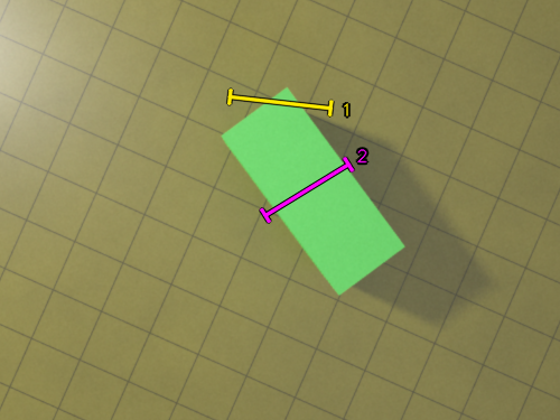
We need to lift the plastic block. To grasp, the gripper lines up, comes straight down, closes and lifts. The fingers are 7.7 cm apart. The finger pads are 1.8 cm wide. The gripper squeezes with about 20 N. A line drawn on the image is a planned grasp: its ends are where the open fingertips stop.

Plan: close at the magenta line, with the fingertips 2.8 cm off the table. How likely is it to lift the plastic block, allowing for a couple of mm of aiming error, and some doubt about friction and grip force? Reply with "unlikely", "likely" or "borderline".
likely
